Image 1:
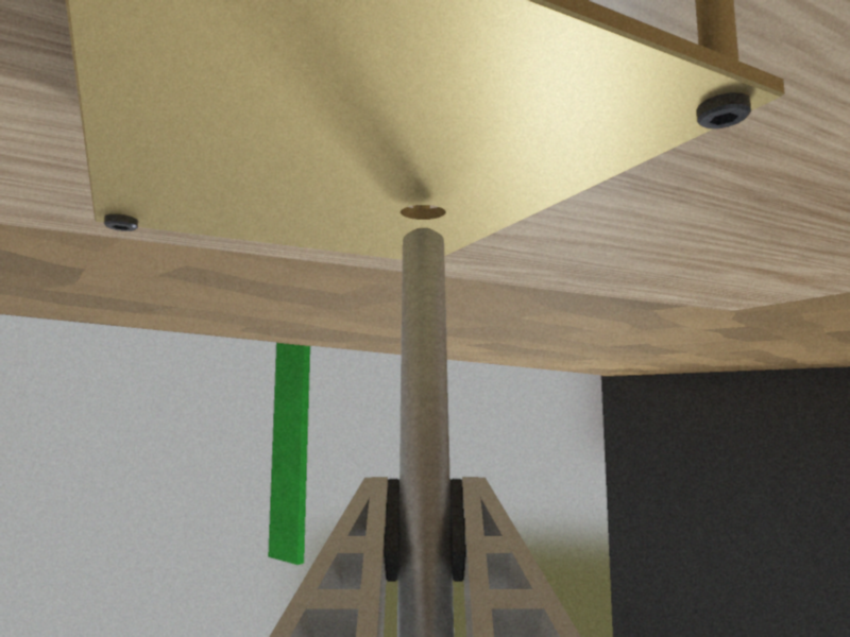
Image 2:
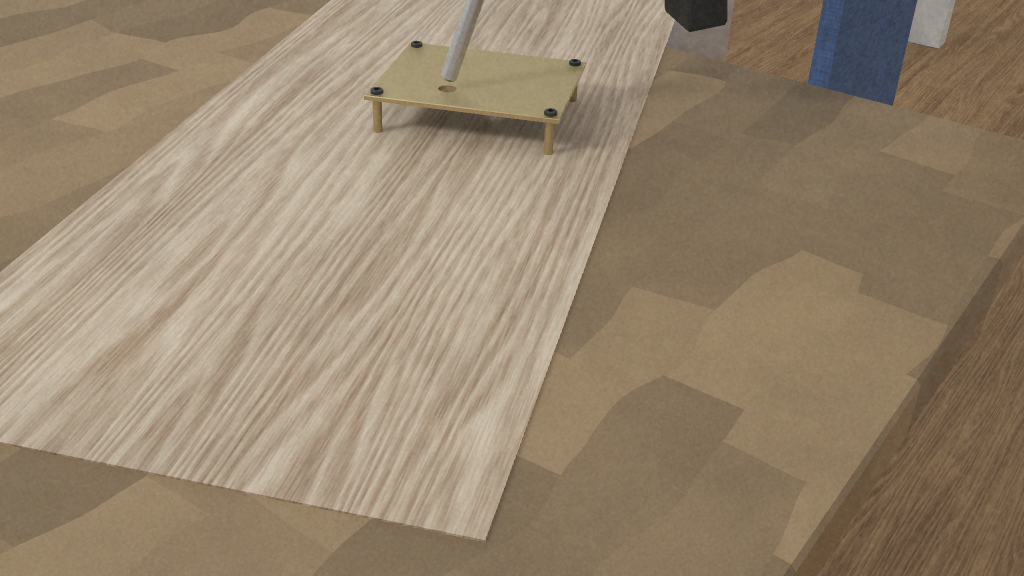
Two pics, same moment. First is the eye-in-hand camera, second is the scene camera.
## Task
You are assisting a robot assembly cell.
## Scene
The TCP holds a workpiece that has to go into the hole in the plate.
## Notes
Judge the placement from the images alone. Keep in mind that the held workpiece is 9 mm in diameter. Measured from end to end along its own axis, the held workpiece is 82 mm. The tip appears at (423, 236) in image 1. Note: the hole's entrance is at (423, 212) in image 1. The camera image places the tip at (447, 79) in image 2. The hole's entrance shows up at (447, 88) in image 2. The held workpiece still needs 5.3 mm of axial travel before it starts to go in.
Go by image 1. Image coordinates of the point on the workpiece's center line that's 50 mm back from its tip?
(424, 467)

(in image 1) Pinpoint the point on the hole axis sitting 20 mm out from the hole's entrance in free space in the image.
(423, 302)

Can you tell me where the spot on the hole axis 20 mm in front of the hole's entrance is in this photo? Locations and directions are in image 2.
(447, 53)

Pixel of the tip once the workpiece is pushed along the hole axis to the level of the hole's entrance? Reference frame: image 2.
(447, 88)

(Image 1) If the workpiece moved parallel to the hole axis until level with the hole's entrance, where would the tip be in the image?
(423, 212)

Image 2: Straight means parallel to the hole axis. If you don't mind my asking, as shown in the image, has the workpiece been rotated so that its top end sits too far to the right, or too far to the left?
Its top end sits 18° too far to the right.

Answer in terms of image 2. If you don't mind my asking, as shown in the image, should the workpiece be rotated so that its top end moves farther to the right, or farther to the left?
Its top end should move 18° farther to the left.

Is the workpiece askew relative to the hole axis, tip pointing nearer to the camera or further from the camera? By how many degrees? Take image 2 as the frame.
nearer, 4°

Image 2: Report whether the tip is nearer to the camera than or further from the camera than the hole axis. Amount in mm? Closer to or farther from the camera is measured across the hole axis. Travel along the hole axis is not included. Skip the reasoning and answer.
0.0 mm

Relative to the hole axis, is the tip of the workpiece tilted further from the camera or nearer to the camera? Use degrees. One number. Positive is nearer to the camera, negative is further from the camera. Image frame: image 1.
-18

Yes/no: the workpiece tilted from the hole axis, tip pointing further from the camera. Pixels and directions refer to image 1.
yes
